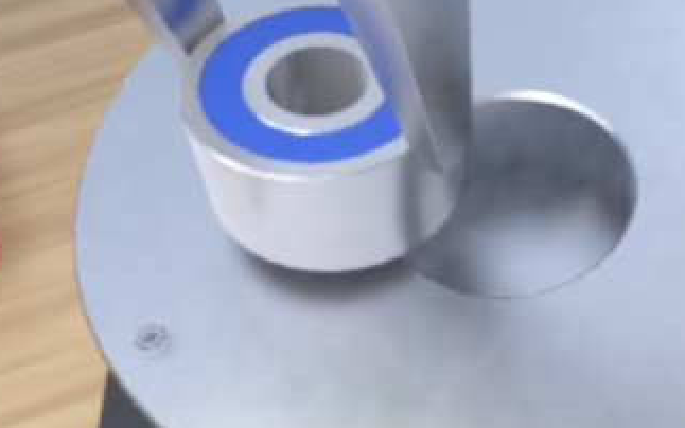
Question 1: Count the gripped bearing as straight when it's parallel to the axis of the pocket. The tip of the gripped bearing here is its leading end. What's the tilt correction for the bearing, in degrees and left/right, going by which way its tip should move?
7° right
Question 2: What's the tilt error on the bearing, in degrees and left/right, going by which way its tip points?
7° left
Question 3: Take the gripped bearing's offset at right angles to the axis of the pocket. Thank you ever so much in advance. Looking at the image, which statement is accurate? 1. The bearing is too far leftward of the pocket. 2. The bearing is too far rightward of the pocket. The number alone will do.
1
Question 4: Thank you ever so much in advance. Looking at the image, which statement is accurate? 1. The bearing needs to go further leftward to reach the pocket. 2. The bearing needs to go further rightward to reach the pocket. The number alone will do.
2
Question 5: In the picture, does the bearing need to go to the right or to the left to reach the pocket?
It needs to go to the right.
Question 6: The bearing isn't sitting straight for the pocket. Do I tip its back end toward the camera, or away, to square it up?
Toward
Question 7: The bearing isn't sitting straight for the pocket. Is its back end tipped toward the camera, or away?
Away
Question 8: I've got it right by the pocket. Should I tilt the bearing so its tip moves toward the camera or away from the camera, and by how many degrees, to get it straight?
Tip away from the camera, 4°
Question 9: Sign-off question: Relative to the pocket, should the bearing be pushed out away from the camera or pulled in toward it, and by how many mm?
In toward the camera, 9.6 mm
